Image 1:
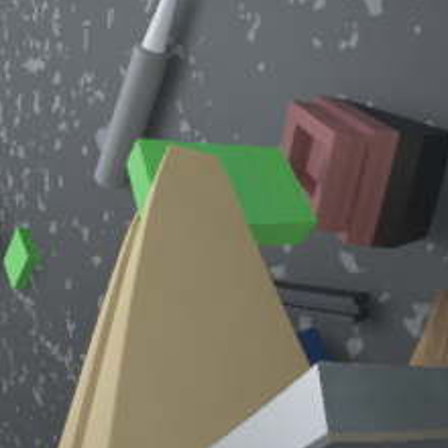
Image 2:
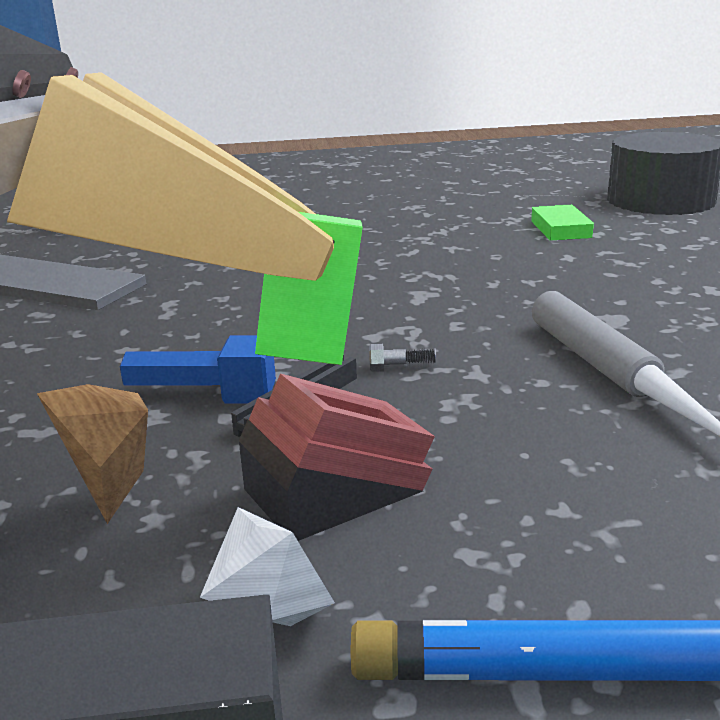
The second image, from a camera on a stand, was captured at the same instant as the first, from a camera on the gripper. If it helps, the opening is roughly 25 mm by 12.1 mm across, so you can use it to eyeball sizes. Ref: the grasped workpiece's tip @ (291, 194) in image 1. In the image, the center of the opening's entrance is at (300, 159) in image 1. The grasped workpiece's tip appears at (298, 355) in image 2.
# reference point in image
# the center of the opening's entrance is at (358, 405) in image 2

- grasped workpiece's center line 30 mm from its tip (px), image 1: (155, 192)
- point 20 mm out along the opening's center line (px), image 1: (218, 148)
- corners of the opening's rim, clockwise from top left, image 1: (291, 122), (322, 149), (310, 201), (281, 167)
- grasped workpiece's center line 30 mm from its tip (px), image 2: (315, 228)
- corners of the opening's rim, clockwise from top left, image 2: (306, 385), (382, 405), (408, 424), (330, 405)
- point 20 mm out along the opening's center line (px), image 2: (390, 331)
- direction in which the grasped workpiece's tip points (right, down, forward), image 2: [-0.15, 0.93, 0.33]
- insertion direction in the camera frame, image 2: [-0.39, 0.91, 0.15]
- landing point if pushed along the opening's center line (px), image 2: (286, 384)
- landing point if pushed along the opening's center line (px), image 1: (326, 197)
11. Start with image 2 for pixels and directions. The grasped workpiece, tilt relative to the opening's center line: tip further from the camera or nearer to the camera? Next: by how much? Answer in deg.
further, 11°
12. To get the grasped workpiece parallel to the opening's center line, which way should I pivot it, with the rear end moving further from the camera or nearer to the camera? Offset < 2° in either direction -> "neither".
further
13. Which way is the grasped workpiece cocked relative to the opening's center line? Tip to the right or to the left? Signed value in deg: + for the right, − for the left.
14
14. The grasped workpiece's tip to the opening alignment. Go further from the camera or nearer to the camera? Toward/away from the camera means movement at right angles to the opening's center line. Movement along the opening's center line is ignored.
further
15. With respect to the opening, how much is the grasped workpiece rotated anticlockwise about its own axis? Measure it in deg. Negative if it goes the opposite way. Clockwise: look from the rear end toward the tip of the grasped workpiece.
-29
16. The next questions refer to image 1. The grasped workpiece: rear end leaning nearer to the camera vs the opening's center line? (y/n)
yes
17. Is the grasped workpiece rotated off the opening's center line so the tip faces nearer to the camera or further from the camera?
further
